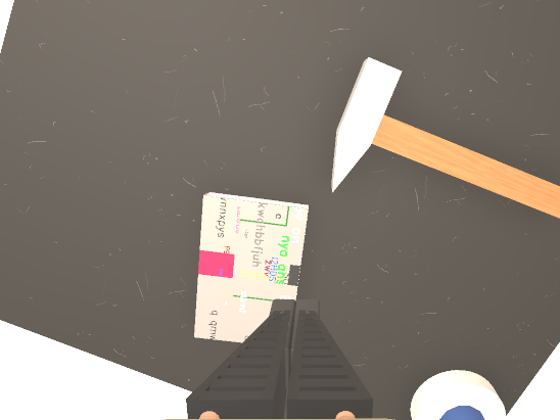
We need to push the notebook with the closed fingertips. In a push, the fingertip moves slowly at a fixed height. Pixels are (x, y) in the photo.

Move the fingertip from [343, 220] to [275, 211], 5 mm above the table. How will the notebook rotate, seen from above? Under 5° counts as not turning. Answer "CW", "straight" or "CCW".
CCW
